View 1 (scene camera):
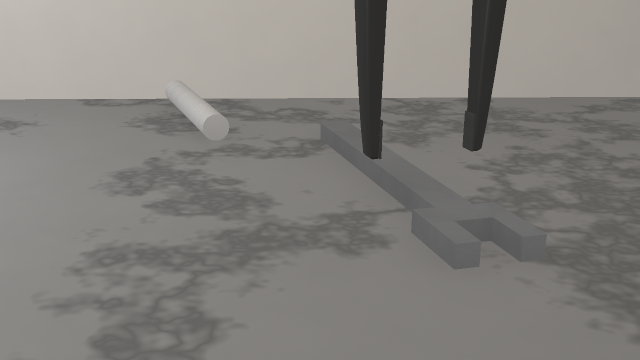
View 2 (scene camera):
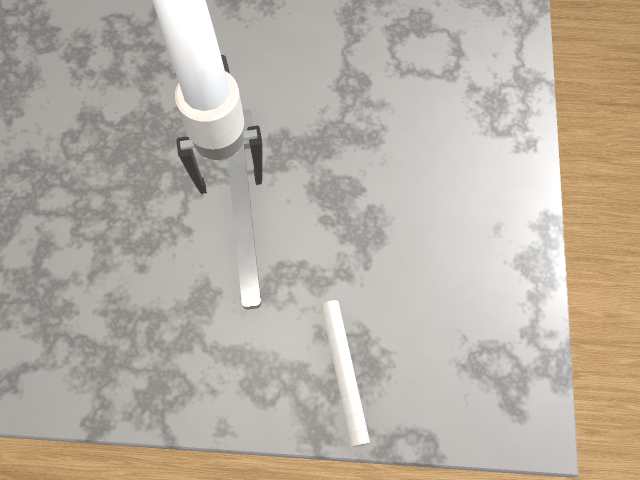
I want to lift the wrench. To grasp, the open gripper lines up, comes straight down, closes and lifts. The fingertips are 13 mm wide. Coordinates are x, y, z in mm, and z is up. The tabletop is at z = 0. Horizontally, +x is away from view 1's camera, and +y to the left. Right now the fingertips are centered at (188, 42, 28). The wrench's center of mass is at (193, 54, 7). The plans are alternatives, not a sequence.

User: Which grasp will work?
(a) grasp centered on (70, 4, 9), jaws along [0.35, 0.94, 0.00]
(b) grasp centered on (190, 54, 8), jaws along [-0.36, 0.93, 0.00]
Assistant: (b)
